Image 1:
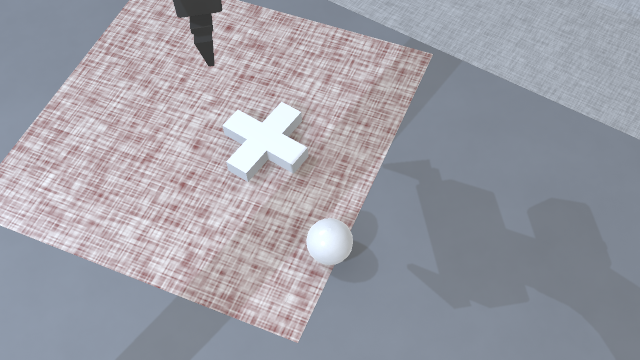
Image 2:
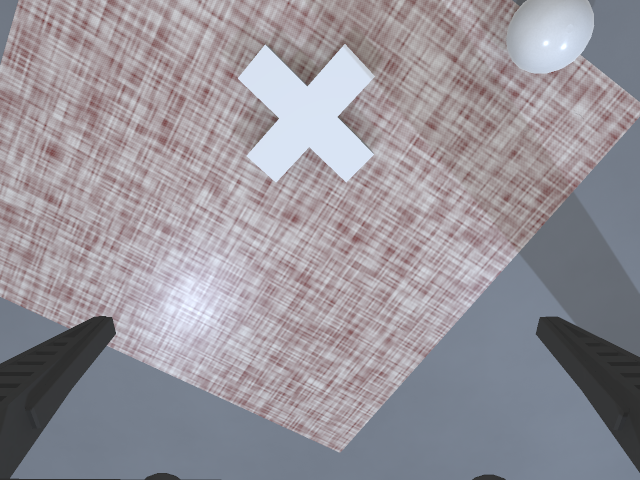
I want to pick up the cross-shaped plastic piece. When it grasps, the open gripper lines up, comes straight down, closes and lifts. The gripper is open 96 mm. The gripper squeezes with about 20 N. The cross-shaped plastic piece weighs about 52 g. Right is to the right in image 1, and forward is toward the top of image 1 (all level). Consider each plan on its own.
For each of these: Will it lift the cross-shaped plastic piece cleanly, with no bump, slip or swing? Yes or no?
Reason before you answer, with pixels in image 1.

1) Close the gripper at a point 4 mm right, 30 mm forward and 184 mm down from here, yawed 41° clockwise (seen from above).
Open fingertips: [215, 162] and [270, 98]
Their height above the table: 6 mm
Way in: clear.
The fingers overlap it by 9 mm from their tips.
Width at the pads: 24 mm
Once gripped, the pads press on it head-on.
Weight: about 52 g
Center of mass: [265, 140], 28 mm horizontally from the middle of where it's gripped
The pads can hold that.
Answer: Yes

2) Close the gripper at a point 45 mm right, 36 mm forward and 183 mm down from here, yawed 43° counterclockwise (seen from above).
Open fingertips: [248, 101] and [321, 145]
Their height above the table: 7 mm
Way in: clear.
The fingers overlap it by 8 mm from their tips.
Width at the pads: 24 mm
Once gripped, the pads press on it head-on.
Weight: about 52 g
Center of mass: [265, 140], 29 mm horizontally from the middle of where it's gripped
The pads can hold that.
Answer: Yes
